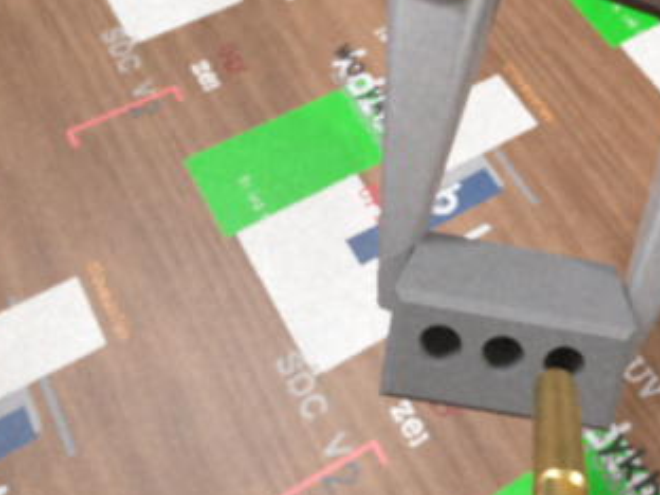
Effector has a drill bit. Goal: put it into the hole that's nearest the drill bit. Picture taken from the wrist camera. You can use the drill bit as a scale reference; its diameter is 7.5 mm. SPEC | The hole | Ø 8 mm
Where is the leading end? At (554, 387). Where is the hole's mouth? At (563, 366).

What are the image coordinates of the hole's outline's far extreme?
(565, 385)
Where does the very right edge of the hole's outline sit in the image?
(585, 364)
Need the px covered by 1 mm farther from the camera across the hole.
5.0
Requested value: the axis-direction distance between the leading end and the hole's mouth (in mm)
11
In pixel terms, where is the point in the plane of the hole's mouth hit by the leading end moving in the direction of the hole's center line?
(553, 360)
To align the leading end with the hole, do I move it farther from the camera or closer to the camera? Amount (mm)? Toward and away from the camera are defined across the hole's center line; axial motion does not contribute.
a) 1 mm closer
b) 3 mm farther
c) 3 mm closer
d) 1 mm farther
d
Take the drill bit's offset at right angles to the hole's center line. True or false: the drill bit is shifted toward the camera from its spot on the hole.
True
